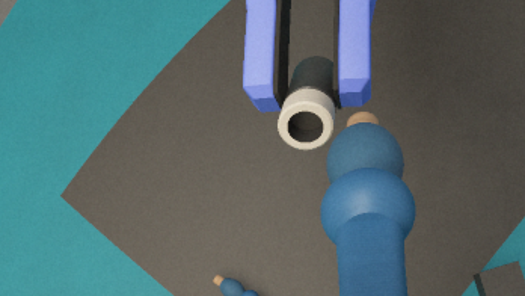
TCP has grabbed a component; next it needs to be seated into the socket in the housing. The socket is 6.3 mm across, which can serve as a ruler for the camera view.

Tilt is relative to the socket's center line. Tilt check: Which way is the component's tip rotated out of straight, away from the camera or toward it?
The tip is rotated 2° toward the camera.

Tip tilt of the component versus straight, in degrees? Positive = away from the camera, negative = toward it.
-2°

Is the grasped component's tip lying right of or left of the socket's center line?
right

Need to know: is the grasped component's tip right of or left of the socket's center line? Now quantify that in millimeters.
right, 9.8 mm

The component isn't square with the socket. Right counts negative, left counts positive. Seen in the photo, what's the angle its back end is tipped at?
-3°

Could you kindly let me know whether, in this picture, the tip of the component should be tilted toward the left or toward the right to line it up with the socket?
The tip should be tilted toward the right.

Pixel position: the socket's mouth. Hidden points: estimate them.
[305, 127]

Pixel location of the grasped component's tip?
[362, 125]

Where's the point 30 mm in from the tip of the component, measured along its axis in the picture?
[369, 238]

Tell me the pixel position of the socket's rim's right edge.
[323, 128]

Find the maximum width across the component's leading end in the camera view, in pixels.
33 px

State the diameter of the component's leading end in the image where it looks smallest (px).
28 px

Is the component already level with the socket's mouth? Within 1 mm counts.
yes

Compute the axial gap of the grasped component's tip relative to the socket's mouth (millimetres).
0.3 mm

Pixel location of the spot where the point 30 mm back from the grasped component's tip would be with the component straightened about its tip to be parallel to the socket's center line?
[360, 230]

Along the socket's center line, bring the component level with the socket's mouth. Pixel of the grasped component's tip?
[362, 124]
